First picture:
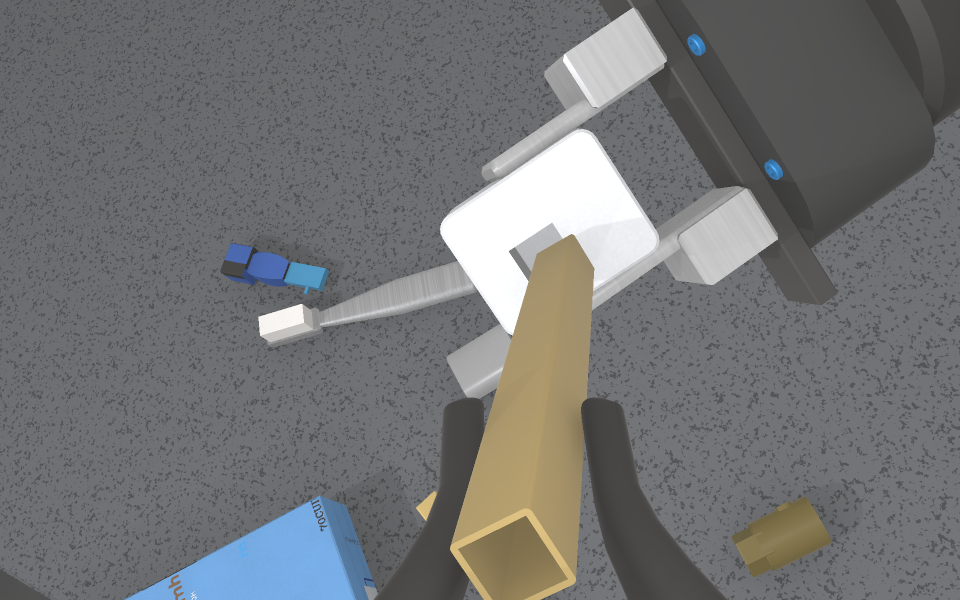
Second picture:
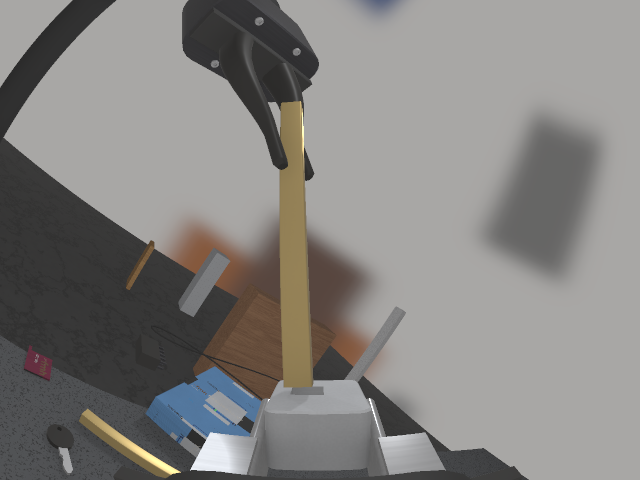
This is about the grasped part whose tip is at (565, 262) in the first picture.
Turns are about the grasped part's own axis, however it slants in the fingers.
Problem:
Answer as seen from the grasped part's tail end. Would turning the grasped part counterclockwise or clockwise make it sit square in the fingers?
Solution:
clockwise
